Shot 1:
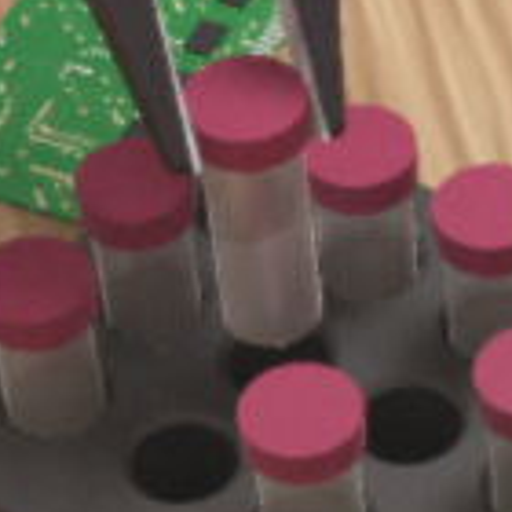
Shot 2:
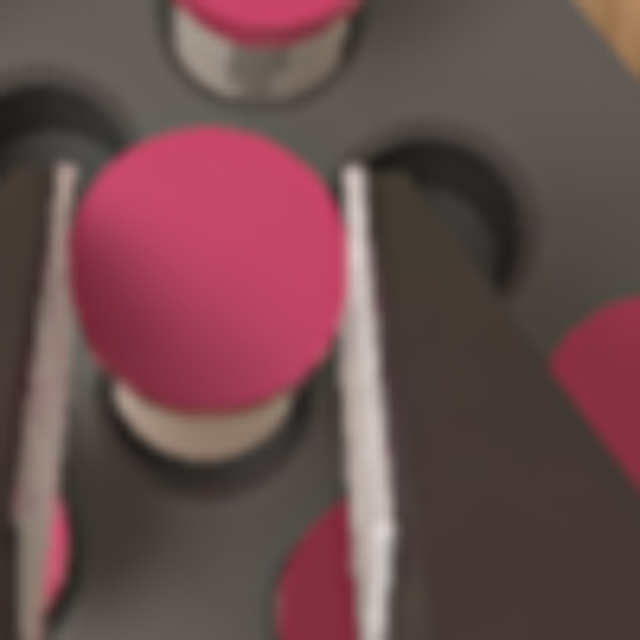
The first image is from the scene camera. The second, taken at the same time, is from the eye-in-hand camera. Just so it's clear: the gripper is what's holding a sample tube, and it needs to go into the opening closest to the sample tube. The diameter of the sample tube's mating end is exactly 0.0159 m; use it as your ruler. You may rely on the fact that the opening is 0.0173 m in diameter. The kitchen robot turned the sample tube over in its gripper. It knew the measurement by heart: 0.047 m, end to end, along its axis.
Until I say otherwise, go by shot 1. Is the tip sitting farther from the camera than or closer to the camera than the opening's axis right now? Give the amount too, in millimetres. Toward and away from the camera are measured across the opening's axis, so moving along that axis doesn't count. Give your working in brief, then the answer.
Tip at (273, 313), opening at (278, 356)
Gap along the axis ≈ 10.7 mm
Pushed straight in, it lands at (279, 359)
Its miss has a component of 2.6 px closer to the camera
Scale that way ≈ 4.49 px/mm
Offset = 2.6 / 4.49 = 0.6 mm
So: 0.6 mm closer
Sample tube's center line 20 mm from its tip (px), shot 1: (261, 225)
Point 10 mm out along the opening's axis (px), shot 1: (272, 314)
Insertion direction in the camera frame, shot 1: [-0.01, 0.62, 0.79]
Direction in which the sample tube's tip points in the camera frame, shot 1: [-0.01, 0.62, 0.79]
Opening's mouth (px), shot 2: (204, 390)
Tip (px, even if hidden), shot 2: (204, 367)
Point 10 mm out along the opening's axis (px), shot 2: (204, 375)
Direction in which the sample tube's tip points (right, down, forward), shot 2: [0.05, 0.21, 0.98]
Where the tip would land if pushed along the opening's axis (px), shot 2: (204, 384)
